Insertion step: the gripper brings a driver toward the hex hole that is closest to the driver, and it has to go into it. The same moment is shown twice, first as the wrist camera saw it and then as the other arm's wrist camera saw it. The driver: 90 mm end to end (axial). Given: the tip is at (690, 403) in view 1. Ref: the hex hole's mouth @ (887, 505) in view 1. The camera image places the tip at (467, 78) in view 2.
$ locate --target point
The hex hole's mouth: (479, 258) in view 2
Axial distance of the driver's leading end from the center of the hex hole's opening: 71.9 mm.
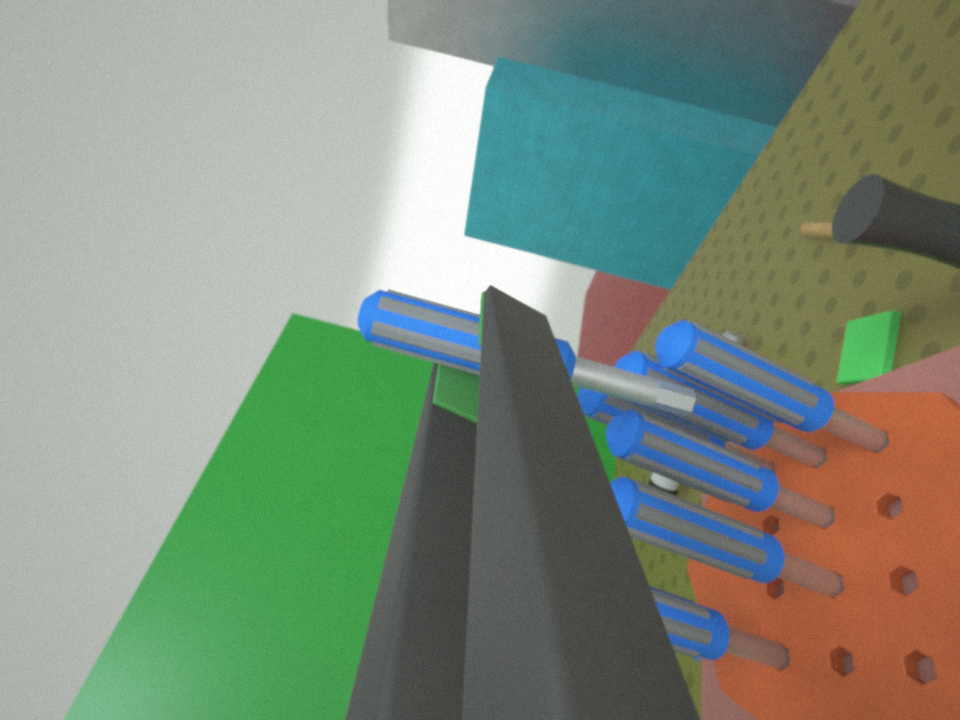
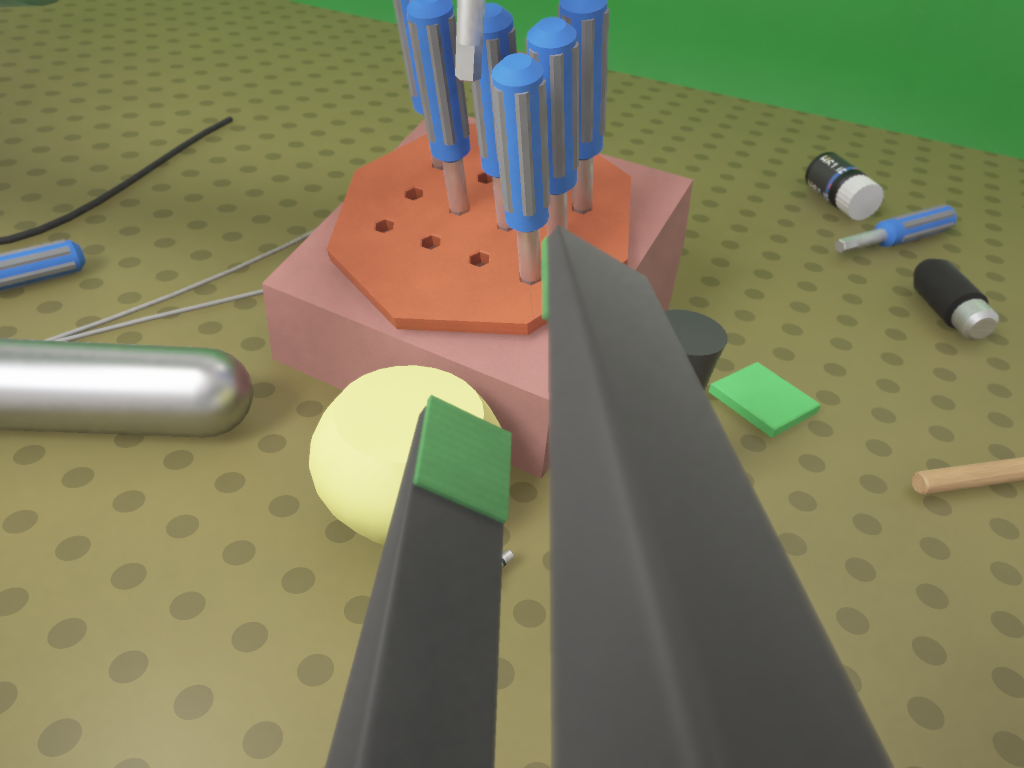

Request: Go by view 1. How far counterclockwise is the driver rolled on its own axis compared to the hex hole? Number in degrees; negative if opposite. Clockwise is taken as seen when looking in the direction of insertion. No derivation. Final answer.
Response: 23
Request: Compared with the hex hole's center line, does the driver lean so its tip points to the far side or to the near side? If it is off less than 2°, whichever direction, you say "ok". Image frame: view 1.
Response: Near side
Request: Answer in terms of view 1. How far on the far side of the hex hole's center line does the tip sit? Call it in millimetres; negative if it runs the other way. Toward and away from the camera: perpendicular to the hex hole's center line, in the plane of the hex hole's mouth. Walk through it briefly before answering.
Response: View 1: tip at (690, 403), hex hole at (887, 505)
View 2: tip at (467, 78), hex hole at (479, 258)
Let g be the gap along the axis, d the offset away from view 1's camera, and s the offset downward in view 1
s ≈ -3.5 mm
In view 1 it looks 45.0 mm out along the axis: 0.6 g + 0.8 d + 0.01 s = 45.0
In view 2 it looks 3.4 mm across the axis (right is positive): 0.95 d - 0.31 s = 3.4
Solving: g = 71.8 mm, d = 2.4 mm
So: 2.4
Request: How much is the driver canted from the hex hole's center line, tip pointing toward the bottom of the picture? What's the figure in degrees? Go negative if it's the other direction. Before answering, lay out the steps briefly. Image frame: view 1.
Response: Tip at (690, 403)
50 mm back along its center line: (507, 352)
If it were straight, that would be at (524, 328)
The difference has a component of 29.8 px toward the bottom of the picture
At about 3.97 px/mm, that's 29.8 / 3.97 = 7.5 mm
Its back end leans asin(7.5 / 50) = 9° that way, so its tip points toward the top of the picture
So: -9
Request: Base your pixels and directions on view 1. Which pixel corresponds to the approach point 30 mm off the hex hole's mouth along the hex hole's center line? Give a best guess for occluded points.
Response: (810, 471)
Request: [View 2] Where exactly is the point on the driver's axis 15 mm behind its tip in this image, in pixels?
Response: (470, 22)
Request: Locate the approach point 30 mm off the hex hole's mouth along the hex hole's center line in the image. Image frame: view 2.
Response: (470, 191)
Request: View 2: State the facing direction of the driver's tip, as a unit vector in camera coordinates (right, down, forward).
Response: [-0.08, 0.77, 0.63]
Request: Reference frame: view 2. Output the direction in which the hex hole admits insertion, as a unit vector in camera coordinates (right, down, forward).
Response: [0.06, 0.61, 0.79]
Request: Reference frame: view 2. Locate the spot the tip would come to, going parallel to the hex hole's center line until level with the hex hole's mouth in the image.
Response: (489, 262)
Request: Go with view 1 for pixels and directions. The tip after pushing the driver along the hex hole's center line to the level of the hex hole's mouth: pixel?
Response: (885, 491)
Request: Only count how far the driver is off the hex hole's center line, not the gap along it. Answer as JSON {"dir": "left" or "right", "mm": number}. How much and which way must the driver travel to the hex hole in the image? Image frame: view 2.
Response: {"dir": "left", "mm": 3.4}
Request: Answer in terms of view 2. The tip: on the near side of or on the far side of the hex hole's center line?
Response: Near side
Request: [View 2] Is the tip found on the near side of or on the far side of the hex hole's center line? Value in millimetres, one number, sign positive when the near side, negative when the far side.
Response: 2.6
